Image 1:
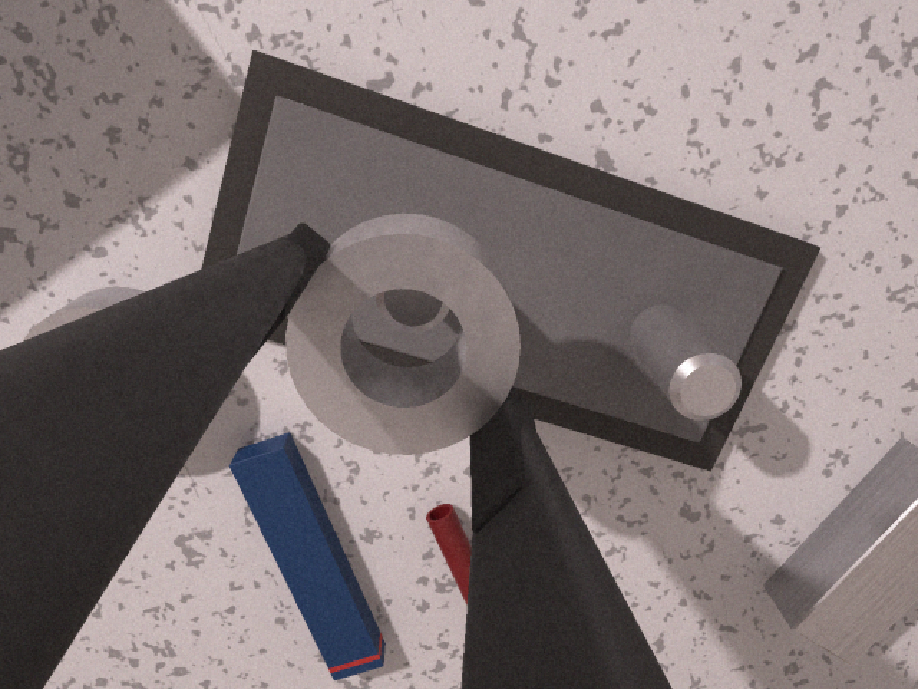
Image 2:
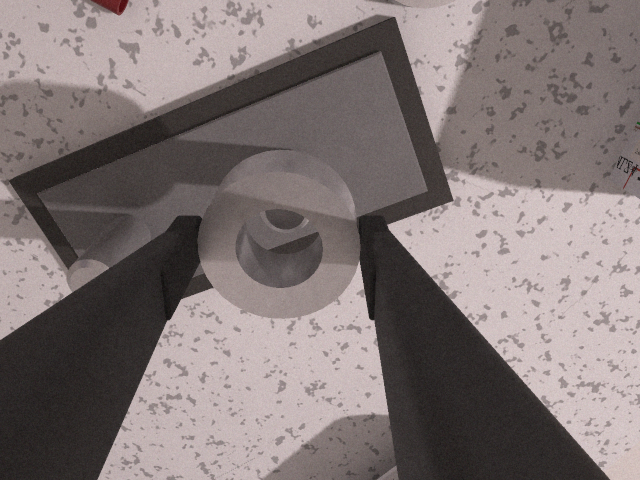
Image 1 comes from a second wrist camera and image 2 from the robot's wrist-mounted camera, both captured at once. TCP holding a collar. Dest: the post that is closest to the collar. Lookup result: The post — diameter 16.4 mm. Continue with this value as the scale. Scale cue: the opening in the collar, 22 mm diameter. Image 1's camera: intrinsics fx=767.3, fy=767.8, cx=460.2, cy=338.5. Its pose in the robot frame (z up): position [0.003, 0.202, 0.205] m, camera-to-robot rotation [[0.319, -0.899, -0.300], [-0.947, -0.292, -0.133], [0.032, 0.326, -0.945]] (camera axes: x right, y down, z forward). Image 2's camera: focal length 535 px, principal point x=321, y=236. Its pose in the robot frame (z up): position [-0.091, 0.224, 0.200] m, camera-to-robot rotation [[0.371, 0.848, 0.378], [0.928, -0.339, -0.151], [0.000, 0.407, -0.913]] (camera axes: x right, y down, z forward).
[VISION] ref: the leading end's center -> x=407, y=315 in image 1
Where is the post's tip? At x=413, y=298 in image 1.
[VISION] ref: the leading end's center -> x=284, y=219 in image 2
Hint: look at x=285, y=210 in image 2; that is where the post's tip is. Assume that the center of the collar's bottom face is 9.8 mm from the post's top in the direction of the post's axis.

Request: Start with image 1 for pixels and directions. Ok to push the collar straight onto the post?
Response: Yes. It's lined up and straight, so push it straight on.
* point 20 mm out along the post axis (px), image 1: x=410, y=328
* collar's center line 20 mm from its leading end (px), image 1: x=403, y=349
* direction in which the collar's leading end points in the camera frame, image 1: [-0.03, -0.33, 0.95]
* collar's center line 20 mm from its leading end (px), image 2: x=279, y=249
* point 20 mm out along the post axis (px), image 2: x=280, y=238
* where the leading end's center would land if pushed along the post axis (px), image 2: x=286, y=207
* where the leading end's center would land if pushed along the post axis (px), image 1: x=408, y=301
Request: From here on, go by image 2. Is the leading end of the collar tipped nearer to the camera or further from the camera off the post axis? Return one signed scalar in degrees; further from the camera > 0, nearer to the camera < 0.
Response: -0.1
